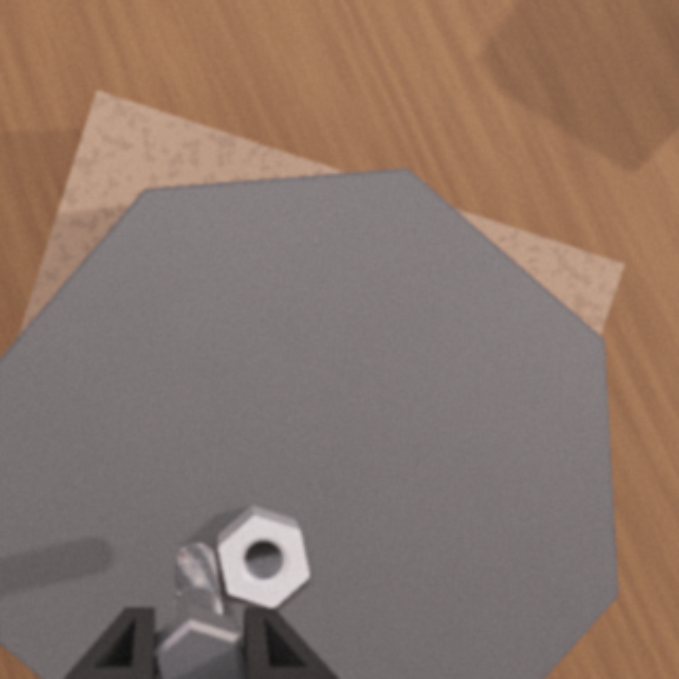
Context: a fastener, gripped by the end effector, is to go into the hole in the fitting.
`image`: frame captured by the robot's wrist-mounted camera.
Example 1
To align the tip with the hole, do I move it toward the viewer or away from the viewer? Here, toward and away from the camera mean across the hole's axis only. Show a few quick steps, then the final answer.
Tip at (196, 562), hole at (264, 562)
Gap along the axis ≈ 12.0 mm
Pushed straight in, it lands at (195, 542)
Its miss has a component of 28.8 px toward the viewer
Scale that way ≈ 4.85 px/mm
Offset = 28.8 / 4.85 = 5.9 mm
Final answer: away

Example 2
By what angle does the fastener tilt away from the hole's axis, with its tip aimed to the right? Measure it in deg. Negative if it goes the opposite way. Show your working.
Tip at (196, 562)
30 mm back along its center line: (198, 627)
If it were straight, that would be at (198, 627)
The difference has a component of 0.0 px to the left
At about 6.35 px/mm, that's 0.0 / 6.35 = 0.0 mm
Its rear end leans asin(0.0 / 30) = 0° that way
Final answer: 0

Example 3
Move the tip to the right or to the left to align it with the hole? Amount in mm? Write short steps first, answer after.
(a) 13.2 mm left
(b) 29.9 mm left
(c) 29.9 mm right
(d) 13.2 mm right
Tip at (196, 562), hole at (264, 562)
Gap along the axis ≈ 12.0 mm
Pushed straight in, it lands at (195, 542)
Its miss has a component of 64.7 px to the left
Scale that way ≈ 4.92 px/mm
Offset = 64.7 / 4.92 = 13.2 mm
Final answer: d

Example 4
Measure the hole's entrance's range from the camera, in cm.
19.4 cm

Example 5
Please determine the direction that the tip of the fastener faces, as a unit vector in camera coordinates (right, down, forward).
[0.00, -0.05, 1.00]

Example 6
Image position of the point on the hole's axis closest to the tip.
(269, 583)
